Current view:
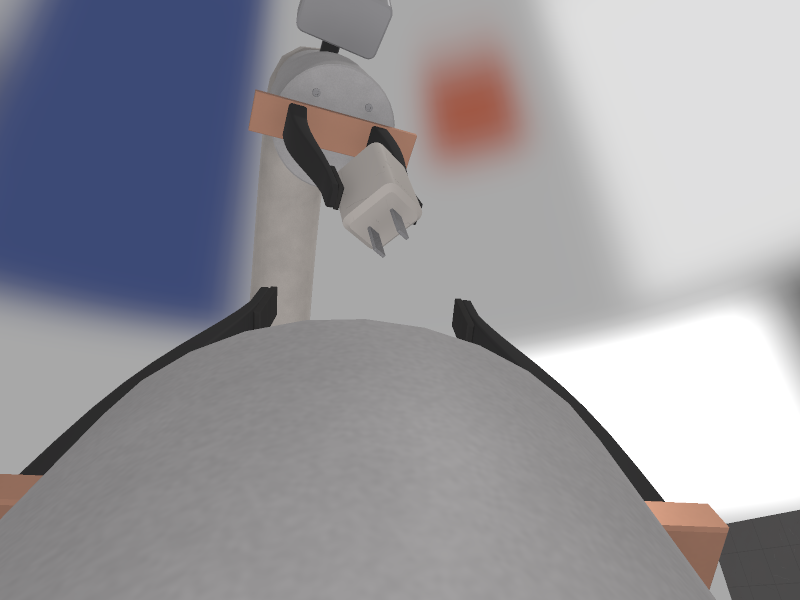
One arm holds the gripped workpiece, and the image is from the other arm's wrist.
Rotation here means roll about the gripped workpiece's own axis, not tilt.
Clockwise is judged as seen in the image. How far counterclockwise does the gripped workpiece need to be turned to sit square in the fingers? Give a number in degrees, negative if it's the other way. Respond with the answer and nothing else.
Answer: 31
